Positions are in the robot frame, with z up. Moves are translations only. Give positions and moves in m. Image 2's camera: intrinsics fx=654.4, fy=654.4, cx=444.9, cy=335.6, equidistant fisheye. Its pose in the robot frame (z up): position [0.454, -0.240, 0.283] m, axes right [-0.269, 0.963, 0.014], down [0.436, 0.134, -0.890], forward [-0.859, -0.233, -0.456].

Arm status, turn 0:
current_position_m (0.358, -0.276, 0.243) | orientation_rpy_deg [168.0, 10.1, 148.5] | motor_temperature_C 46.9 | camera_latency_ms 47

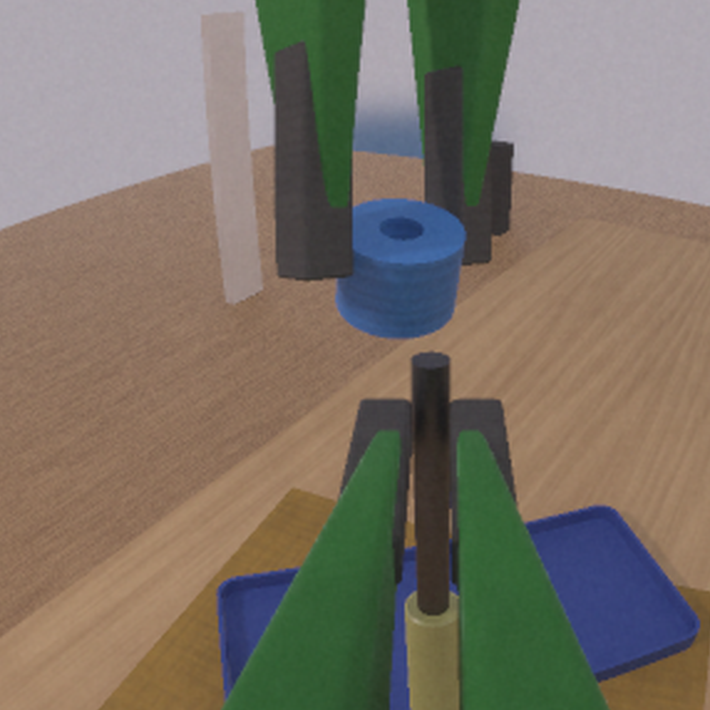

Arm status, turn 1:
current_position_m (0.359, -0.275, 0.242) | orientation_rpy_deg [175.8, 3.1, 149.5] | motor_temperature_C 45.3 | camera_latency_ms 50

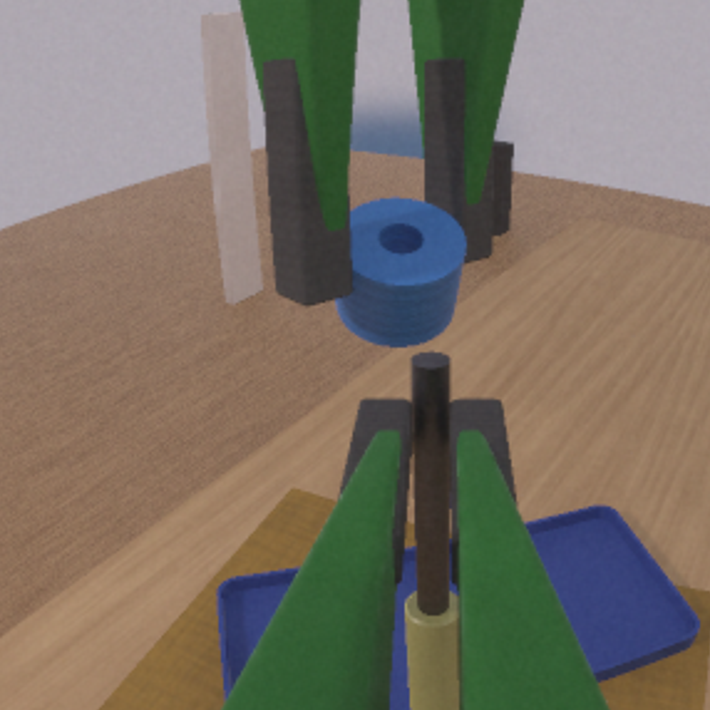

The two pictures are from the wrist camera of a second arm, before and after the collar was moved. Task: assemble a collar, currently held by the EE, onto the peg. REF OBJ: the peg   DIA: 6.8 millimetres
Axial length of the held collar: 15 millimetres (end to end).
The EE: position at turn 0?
(0.358, -0.276, 0.243)

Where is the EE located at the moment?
(0.359, -0.275, 0.242)
